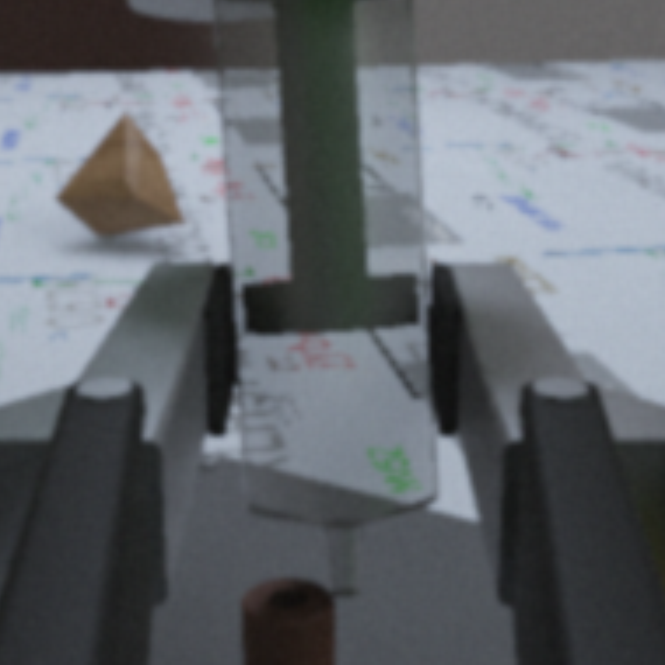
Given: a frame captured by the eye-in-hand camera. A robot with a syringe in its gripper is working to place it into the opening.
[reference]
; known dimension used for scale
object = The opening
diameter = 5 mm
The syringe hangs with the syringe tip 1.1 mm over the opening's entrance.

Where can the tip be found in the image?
(347, 593)
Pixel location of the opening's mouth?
(288, 598)
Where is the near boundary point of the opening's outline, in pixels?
(287, 609)
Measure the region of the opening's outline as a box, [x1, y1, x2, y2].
[267, 588, 308, 609]
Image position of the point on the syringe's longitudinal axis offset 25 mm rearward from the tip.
(335, 389)
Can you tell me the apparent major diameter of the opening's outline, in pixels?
41
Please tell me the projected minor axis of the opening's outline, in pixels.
20
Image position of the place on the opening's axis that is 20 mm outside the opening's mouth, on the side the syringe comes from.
(286, 448)
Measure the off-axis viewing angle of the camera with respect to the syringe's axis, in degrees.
76
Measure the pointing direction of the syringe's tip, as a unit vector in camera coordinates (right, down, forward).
[0.06, 1.00, 0.06]
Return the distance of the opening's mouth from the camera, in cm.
16.8 cm
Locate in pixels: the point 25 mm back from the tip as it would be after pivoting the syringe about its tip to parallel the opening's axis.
(348, 401)
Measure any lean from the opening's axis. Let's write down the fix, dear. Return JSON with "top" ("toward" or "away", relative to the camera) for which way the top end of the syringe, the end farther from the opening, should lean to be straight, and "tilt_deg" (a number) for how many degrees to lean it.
{"top": "toward", "tilt_deg": 15}
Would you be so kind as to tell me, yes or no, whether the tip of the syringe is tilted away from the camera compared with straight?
No
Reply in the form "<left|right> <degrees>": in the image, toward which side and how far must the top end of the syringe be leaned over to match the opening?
right 3
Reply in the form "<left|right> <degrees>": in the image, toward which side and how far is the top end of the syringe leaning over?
left 3
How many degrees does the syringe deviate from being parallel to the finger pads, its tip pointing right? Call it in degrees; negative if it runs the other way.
3
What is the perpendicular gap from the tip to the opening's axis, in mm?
7.3
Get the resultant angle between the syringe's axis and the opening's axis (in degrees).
15
